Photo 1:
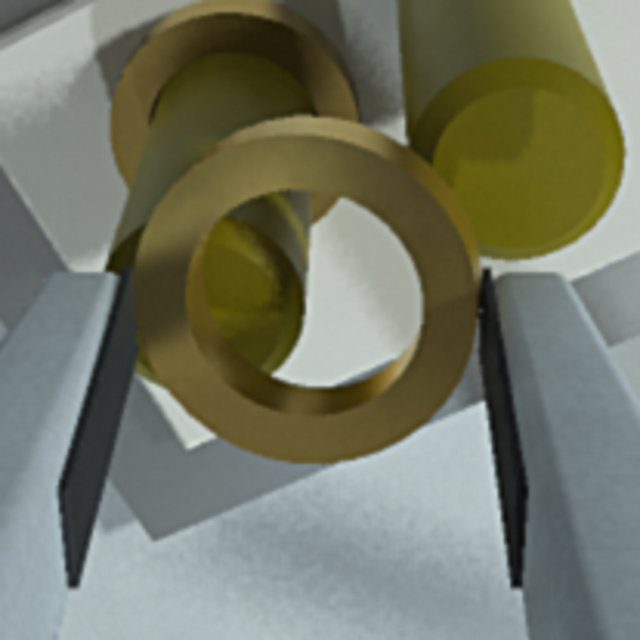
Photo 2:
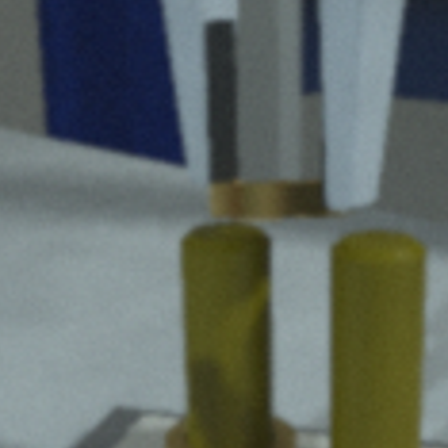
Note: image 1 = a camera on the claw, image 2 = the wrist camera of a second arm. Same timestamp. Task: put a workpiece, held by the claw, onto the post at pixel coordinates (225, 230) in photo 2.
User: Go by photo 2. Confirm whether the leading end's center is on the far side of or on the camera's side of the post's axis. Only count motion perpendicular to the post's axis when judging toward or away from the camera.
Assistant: Camera's side
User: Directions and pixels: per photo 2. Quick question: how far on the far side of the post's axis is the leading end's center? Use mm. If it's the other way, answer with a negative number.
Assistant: -3
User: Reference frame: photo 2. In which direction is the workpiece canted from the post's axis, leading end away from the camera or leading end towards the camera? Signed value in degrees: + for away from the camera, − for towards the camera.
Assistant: -10
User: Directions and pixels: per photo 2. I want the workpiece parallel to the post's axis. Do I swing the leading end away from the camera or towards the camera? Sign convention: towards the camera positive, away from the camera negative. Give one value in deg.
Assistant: -10
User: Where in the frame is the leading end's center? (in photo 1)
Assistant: (315, 280)
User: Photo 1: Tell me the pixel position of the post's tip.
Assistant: (200, 317)
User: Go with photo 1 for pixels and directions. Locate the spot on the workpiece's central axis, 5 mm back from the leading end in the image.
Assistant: (306, 299)
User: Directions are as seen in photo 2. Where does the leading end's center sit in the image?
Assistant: (282, 215)
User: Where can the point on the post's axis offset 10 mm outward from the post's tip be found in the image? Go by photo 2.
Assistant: (224, 182)
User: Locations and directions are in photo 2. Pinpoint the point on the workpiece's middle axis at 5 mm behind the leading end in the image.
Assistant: (281, 189)
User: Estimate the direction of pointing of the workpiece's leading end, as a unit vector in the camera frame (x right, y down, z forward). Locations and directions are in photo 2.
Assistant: [0.03, 0.99, 0.10]
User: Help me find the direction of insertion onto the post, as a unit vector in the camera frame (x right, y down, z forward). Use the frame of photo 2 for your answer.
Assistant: [0.02, 0.96, 0.27]
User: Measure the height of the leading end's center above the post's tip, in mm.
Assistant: 4 mm
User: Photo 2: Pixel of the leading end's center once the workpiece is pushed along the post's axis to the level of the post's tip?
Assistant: (282, 233)
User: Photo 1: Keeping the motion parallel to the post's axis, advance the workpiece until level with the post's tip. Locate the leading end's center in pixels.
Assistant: (316, 261)
